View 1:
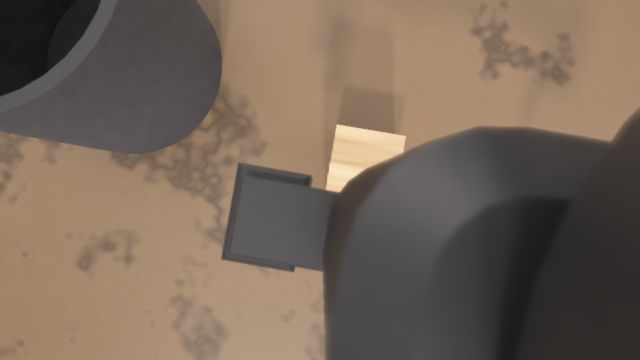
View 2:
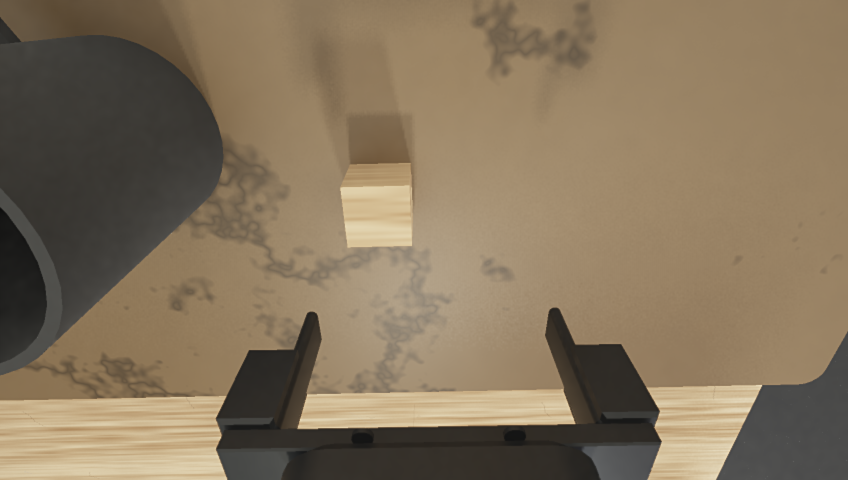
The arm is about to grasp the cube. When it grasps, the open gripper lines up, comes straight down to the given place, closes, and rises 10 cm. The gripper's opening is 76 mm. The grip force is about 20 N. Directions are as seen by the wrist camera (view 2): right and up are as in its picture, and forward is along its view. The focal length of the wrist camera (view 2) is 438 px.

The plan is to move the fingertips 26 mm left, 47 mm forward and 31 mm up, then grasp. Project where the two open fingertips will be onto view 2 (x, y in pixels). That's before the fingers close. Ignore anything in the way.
(286, 234) and (458, 231)

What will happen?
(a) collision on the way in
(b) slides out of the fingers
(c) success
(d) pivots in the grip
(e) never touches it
c
